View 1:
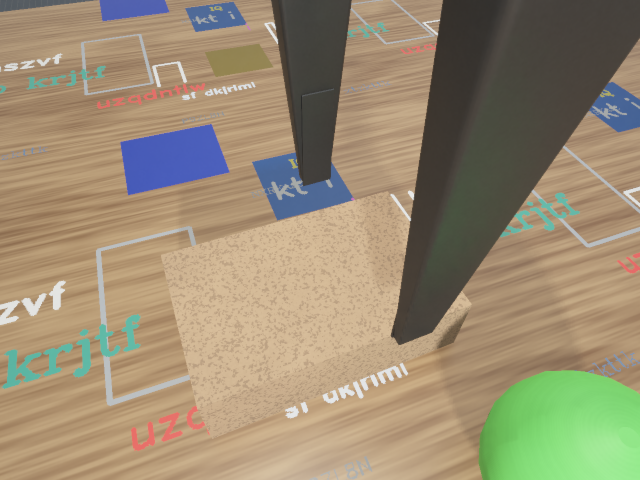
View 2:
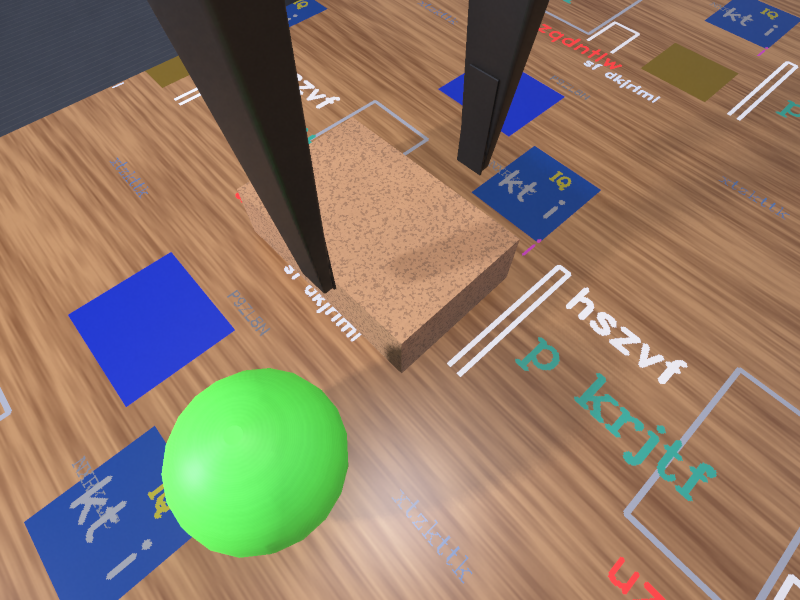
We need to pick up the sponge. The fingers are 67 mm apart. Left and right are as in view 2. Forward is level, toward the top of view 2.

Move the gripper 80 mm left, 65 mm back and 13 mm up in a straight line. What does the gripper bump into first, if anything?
Nothing
